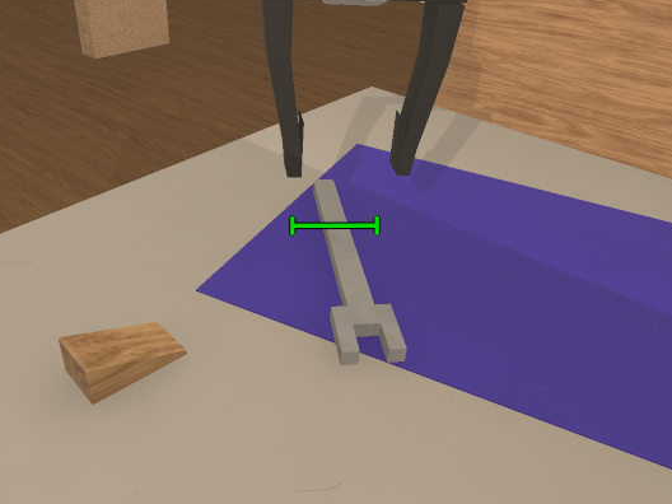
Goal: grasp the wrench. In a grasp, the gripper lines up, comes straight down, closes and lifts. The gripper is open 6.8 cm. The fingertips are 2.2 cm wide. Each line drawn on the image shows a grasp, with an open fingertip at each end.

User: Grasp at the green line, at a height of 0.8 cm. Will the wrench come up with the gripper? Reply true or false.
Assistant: true
